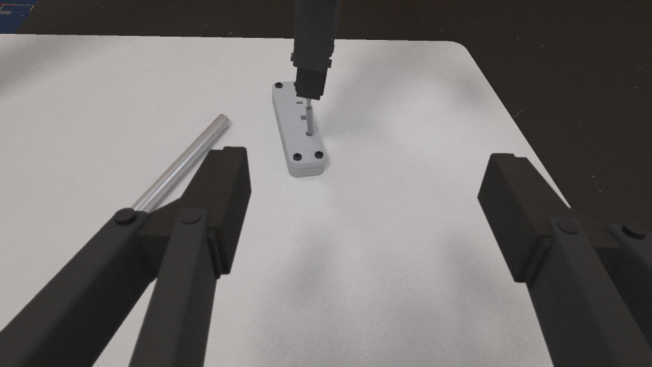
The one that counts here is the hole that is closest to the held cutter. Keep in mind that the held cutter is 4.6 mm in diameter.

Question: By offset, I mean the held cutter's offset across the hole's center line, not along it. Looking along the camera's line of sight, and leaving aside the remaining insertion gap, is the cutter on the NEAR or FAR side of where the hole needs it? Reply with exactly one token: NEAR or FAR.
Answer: NEAR
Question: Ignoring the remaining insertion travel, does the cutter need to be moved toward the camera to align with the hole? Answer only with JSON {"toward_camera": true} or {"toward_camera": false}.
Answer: {"toward_camera": false}
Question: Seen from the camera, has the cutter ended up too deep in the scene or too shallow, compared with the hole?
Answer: Too shallow
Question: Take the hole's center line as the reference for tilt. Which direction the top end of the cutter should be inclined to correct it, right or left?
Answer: It should be inclined to the right.
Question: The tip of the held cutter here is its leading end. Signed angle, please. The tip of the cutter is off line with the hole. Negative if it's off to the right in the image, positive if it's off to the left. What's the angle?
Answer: -7°
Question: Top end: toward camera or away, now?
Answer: toward
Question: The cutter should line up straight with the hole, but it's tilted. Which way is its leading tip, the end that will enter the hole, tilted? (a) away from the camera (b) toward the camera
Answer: a
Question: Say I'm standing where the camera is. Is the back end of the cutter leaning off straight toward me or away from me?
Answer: Toward
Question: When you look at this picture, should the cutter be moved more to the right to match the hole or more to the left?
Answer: left
